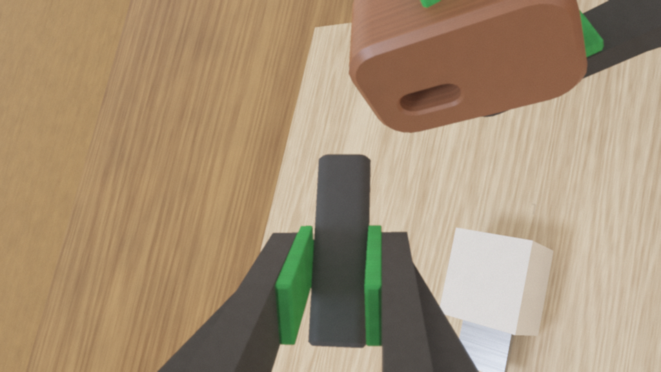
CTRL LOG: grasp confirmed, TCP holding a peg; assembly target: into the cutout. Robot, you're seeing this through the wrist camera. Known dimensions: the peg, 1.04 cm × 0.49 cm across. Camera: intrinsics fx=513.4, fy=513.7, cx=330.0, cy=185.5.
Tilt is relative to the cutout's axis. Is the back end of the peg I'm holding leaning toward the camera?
No.
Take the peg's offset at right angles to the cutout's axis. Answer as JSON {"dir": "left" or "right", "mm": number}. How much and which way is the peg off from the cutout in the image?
{"dir": "left", "mm": 15.5}
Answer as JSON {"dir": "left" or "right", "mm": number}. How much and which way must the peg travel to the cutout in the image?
{"dir": "right", "mm": 15.5}
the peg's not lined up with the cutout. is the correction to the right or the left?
to the right
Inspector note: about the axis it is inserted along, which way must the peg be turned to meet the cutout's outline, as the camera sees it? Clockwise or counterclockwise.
counterclockwise
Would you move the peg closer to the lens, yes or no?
Yes
